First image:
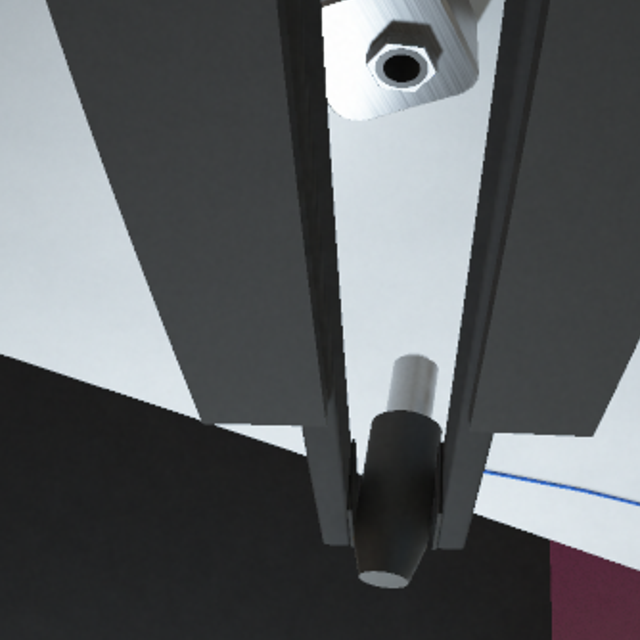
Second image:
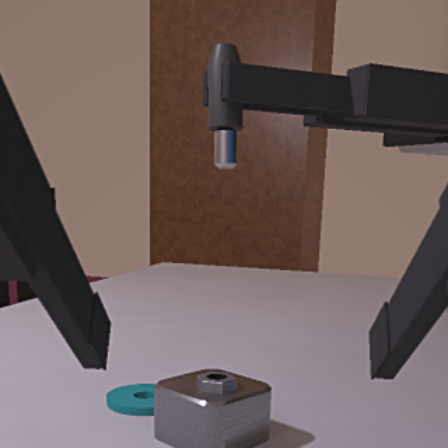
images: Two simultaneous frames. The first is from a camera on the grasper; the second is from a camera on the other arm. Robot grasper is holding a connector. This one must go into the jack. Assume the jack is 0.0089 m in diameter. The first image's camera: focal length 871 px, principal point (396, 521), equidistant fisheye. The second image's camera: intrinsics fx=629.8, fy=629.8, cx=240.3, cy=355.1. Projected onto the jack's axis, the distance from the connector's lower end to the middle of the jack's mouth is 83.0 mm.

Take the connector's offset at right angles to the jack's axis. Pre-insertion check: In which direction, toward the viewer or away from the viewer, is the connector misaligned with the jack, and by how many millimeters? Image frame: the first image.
Away from the viewer, 1.0 mm

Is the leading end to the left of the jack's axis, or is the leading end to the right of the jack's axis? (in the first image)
Right

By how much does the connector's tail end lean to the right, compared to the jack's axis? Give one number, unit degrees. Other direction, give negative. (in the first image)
-6
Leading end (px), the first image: (416, 361)
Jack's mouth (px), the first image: (401, 68)
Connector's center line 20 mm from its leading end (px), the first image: (402, 458)
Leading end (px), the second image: (225, 167)
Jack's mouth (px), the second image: (217, 376)
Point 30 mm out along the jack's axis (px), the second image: (219, 305)
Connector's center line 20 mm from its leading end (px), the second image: (225, 111)
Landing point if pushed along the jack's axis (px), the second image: (219, 380)
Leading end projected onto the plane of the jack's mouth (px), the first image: (423, 72)

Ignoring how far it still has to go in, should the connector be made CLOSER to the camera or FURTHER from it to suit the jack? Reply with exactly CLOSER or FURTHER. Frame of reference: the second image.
FURTHER

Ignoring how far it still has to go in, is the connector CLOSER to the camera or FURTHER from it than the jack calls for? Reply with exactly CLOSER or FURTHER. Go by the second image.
CLOSER
